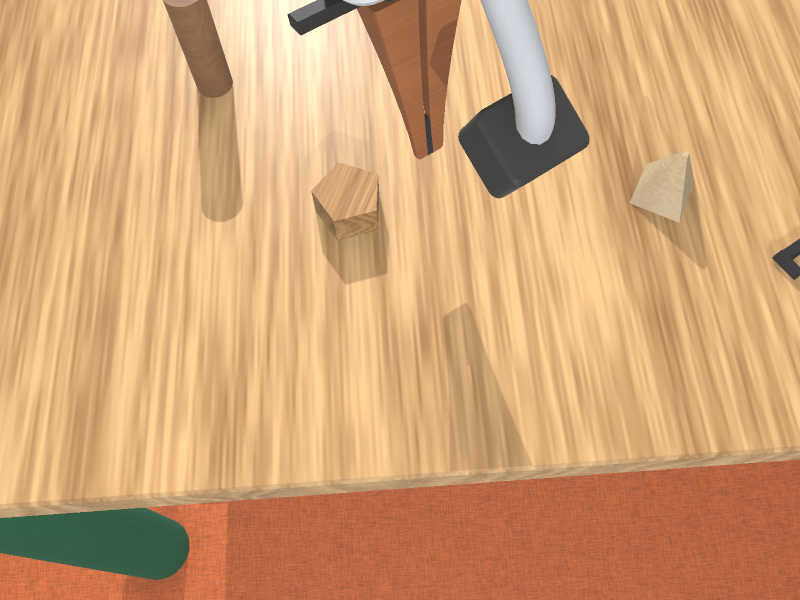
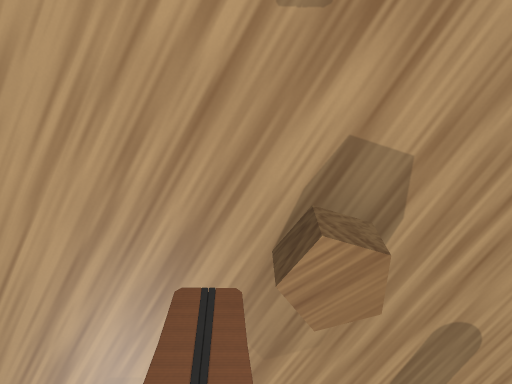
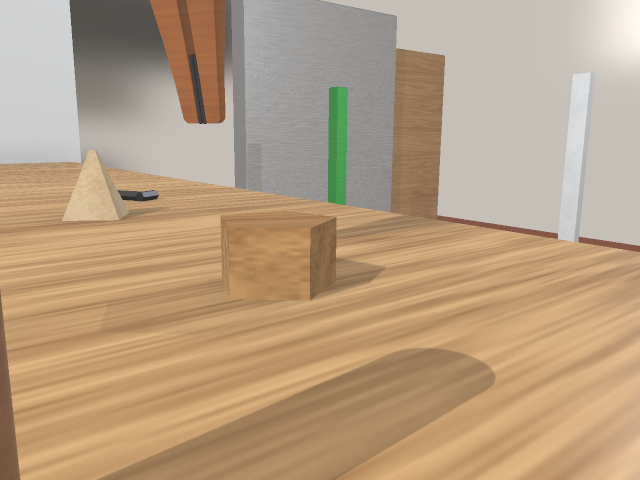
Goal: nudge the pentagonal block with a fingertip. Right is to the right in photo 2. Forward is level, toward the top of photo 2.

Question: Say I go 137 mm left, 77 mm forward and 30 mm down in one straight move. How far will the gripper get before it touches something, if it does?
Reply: About 135 mm
